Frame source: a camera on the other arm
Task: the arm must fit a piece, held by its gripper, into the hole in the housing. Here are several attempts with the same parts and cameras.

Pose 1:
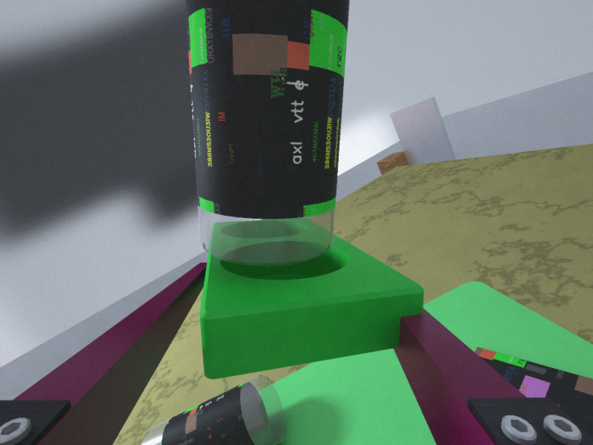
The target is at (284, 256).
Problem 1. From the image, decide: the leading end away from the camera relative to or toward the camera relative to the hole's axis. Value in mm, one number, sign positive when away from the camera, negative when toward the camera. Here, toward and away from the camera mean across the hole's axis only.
-5.6
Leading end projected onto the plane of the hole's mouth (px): (268, 260)
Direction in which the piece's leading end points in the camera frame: [-0.03, 0.96, 0.28]

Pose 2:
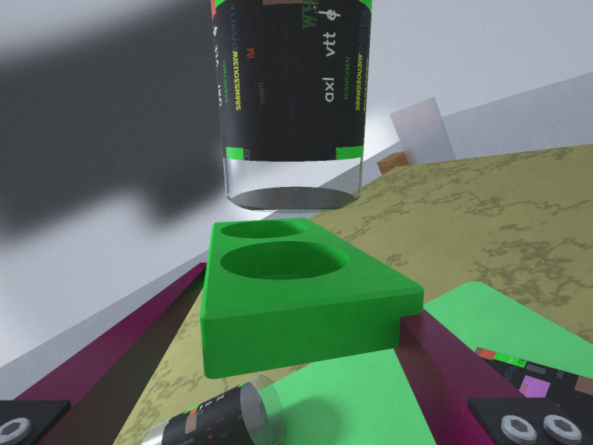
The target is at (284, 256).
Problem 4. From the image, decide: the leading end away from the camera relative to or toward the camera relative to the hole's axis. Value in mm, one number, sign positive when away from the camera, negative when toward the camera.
-5.3
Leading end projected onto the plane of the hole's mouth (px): (294, 259)
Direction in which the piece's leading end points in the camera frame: [0.01, 0.96, 0.29]

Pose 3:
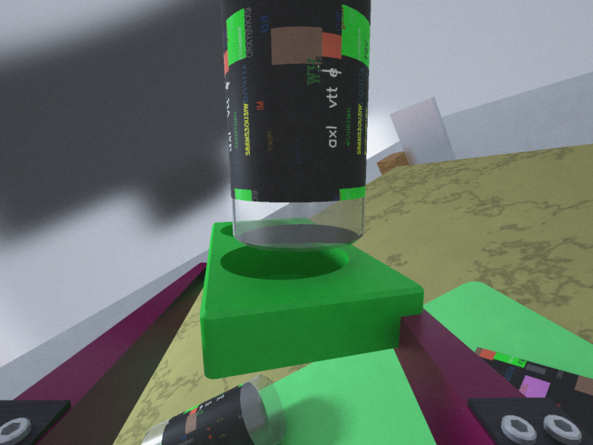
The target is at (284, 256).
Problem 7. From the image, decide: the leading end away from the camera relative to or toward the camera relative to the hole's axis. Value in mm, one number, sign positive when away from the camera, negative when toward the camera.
-4.6
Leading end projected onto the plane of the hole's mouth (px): (299, 259)
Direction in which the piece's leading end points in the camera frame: [0.01, 0.98, 0.18]

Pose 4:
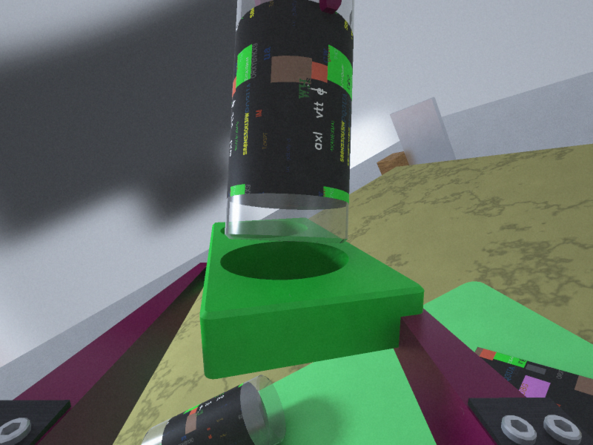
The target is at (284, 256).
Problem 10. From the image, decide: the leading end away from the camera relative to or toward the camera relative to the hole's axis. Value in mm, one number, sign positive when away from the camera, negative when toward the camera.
+2.6
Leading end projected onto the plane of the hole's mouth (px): (286, 254)
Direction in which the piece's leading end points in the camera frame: [-0.04, 1.00, -0.06]

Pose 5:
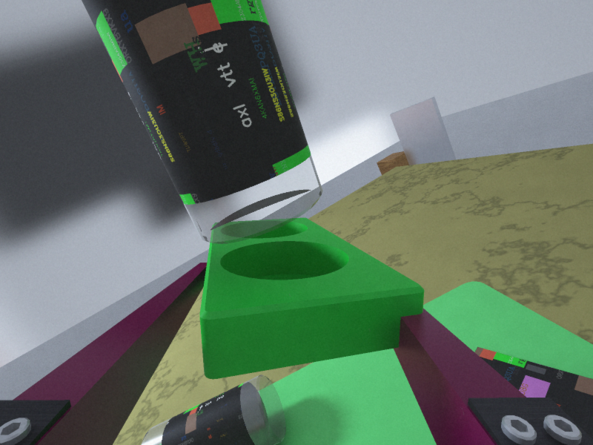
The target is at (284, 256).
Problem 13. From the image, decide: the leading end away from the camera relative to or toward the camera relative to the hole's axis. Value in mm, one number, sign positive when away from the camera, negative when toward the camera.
-1.6
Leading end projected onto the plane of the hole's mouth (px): (264, 258)
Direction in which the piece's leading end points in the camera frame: [0.33, 0.88, 0.33]

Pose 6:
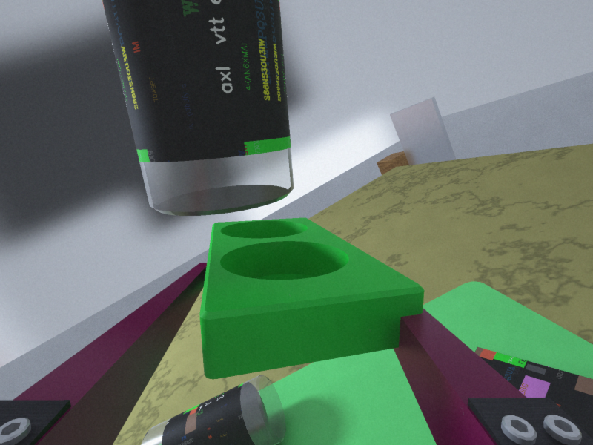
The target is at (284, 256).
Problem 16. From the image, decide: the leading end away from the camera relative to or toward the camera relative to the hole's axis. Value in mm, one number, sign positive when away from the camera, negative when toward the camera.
-8.0
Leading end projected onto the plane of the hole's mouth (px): (229, 264)
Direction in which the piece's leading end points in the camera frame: [0.08, 0.95, 0.30]
